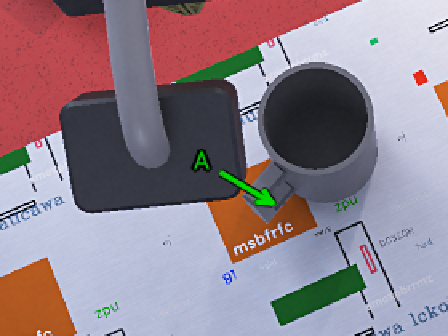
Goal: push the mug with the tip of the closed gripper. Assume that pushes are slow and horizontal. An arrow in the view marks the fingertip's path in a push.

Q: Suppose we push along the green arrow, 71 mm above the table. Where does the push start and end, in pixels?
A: From (221, 172) to (272, 202)

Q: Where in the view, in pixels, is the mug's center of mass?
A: (315, 146)

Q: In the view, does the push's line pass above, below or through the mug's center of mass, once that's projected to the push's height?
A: Below it

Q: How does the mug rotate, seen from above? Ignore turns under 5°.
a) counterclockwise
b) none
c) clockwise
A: a
